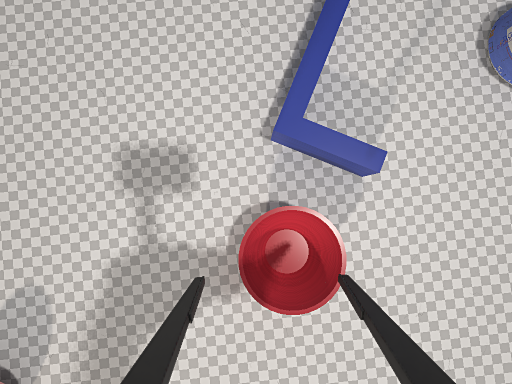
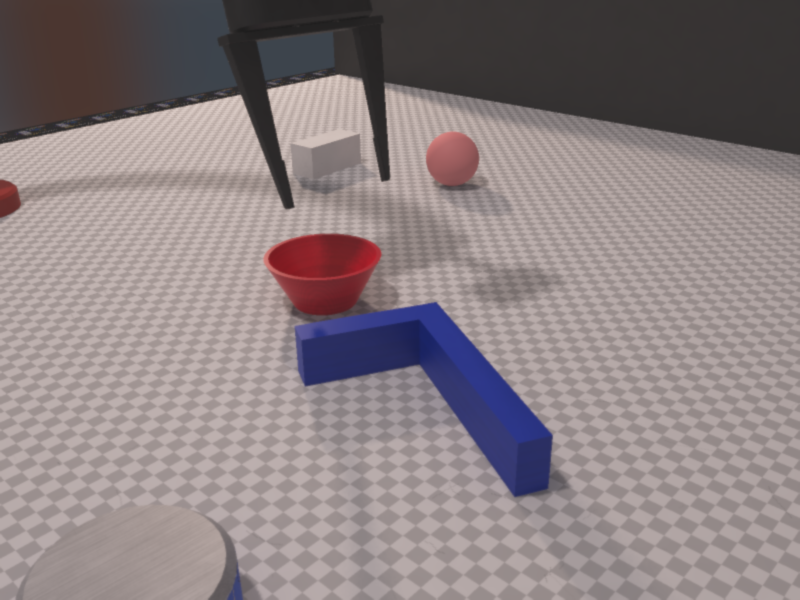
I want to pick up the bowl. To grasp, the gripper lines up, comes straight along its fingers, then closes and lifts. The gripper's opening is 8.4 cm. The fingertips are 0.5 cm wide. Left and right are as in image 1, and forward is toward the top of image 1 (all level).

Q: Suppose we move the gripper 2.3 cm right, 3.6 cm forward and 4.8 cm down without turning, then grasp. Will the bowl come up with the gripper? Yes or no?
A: No

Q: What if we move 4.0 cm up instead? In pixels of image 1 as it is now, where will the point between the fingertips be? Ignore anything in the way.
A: [277, 305]

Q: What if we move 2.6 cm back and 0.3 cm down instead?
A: [271, 319]

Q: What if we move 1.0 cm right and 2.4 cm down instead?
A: [283, 268]

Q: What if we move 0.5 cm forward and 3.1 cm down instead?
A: [268, 259]
